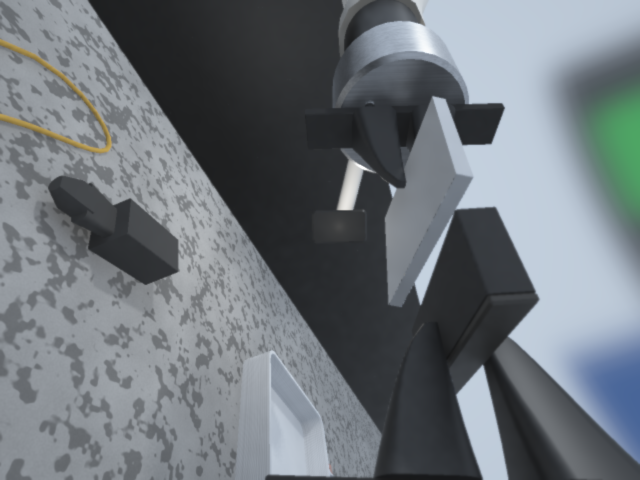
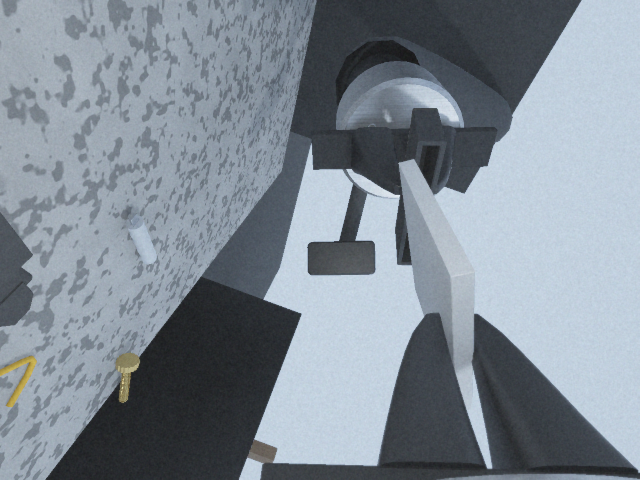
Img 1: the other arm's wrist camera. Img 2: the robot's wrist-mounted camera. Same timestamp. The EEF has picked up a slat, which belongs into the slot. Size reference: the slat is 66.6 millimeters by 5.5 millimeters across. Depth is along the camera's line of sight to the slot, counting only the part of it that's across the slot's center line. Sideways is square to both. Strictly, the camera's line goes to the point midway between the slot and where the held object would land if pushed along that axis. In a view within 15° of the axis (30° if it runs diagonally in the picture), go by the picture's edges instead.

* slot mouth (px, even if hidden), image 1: (443, 283)
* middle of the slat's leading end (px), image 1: (423, 252)
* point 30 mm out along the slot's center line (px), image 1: (424, 216)
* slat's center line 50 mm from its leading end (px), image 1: (412, 176)
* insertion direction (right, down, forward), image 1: [0.05, 0.79, -0.61]
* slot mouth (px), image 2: (417, 213)
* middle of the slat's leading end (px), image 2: (414, 233)
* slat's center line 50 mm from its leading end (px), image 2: (454, 332)
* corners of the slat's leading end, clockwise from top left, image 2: (398, 162), (413, 158), (426, 287), (415, 289)
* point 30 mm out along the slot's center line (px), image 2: (424, 265)
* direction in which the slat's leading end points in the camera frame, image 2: [-0.05, -0.63, 0.78]
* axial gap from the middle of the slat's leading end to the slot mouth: 15.0 mm
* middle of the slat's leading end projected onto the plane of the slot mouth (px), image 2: (411, 209)
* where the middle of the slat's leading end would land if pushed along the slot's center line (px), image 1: (433, 288)
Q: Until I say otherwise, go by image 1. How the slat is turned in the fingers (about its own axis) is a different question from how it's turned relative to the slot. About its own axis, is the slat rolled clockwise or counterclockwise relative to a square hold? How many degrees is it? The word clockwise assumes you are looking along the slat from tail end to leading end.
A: counterclockwise, 12.3°
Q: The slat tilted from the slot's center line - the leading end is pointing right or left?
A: left
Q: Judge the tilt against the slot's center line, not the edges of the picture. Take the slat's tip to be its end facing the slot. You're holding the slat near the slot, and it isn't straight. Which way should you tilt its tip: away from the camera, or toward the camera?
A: away
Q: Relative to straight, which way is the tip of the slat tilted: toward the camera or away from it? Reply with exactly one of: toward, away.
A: toward
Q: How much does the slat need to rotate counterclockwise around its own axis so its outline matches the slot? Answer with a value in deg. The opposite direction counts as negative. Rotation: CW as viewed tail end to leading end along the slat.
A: -12.1
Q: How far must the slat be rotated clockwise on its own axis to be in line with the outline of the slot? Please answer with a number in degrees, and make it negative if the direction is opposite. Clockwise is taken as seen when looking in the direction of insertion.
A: 12.1
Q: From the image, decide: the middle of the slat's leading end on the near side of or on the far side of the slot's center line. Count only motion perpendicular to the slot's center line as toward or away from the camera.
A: far side
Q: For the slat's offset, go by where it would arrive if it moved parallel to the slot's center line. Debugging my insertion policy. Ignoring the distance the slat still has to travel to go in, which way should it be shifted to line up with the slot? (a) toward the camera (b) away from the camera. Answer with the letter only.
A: a
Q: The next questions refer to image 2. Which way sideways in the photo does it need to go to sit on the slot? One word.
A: right
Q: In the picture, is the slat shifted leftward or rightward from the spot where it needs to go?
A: It's shifted leftward.
